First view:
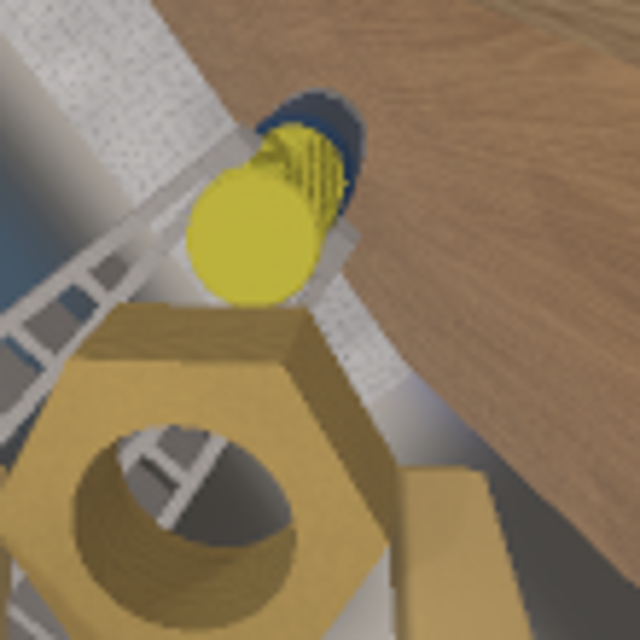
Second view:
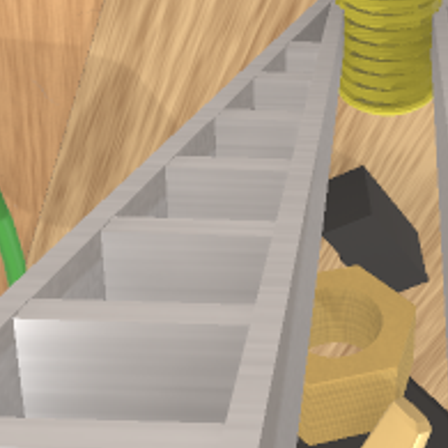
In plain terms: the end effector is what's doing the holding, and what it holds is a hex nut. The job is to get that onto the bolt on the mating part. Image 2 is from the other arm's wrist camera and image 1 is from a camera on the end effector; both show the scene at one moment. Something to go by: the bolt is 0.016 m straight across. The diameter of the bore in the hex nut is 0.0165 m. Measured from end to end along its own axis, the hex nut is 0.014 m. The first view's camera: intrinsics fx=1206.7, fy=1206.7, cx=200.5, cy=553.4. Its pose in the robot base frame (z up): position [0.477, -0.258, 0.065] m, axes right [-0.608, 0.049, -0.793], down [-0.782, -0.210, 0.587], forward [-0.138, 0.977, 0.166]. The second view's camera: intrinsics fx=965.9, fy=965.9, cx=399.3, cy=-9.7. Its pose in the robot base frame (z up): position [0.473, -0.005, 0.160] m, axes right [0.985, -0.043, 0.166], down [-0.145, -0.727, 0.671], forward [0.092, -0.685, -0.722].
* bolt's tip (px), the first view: x=252, y=241
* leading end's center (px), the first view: x=217, y=457
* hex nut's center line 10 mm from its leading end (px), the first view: x=192, y=511
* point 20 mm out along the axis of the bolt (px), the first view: x=228, y=279
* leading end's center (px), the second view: x=335, y=320
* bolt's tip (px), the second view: x=386, y=87
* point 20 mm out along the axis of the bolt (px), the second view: x=384, y=186
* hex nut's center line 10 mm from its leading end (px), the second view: x=335, y=362
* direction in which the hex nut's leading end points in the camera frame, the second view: [0.03, -0.90, -0.43]
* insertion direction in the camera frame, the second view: [0.03, -0.87, -0.50]
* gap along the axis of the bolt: 46.3 mm
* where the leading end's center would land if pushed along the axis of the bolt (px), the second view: x=333, y=104
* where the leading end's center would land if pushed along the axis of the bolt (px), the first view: x=274, y=320

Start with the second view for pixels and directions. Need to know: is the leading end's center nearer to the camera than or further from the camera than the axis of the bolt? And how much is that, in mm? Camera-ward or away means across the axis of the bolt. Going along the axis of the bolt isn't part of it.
nearer, 4.5 mm

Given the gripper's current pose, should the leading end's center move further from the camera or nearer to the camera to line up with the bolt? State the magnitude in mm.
further, 4.5 mm

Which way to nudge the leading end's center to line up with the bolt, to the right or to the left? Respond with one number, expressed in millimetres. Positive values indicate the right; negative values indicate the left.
8.1

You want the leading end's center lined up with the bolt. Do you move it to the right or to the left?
right

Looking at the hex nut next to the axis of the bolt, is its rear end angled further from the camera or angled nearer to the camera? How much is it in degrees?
nearer, 4°
